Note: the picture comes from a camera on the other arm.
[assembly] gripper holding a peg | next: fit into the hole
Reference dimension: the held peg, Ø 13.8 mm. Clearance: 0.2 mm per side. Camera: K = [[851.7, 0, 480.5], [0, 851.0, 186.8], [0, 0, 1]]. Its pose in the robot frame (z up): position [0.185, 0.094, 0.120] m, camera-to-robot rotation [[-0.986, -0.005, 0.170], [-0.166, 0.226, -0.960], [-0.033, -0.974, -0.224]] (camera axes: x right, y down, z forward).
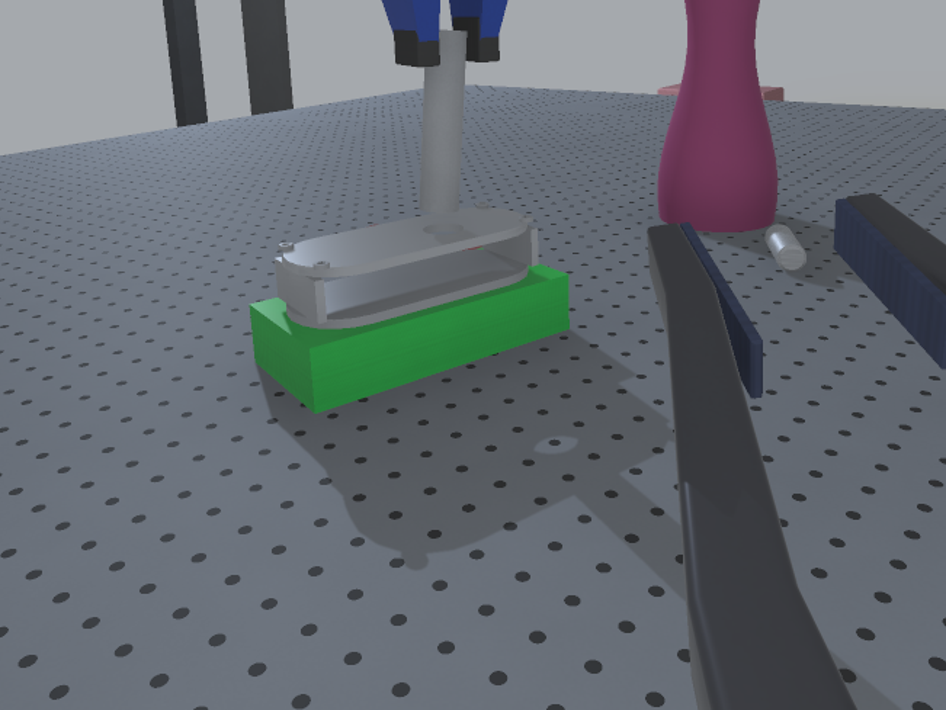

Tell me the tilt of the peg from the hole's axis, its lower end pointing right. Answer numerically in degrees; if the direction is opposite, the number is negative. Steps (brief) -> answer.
Lower end at [438, 209]
50 mm back along its center line: [445, 64]
If it were straight, that would be at [432, 64]
The difference has a component of 12.8 px right
At about 2.98 px/mm, that's 12.8 / 2.98 = 4.3 mm
Its tail end leans asin(4.3 / 50) = 5° that way, so its lower end points left
So: -5
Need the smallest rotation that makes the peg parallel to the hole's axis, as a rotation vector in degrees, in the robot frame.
[-4, 4, 0]
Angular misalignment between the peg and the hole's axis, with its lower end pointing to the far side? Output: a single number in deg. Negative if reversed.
-3
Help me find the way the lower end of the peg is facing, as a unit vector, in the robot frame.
[0.07, 0.07, -1.00]
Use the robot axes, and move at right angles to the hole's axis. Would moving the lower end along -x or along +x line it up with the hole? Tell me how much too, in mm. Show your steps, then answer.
Move right ≈ 1.2 mm, along [-0.97, -0.22, 0.00]
Move to the far side ≈ -3.1 mm, along [0.22, -0.97, 0.00]
x: 1.2 × -0.97 + -3.1 × 0.22 = -1.8 mm
So: -x, 1.8 mm
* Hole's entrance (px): [443, 228]
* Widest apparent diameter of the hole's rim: 41 px
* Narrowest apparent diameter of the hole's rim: 11 px
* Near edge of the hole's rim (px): [443, 234]
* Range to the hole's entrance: 29.5 cm
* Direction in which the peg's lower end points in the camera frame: [-0.05, 0.98, 0.17]
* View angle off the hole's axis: 74°
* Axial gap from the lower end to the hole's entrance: 6.3 mm
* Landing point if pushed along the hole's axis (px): [439, 226]
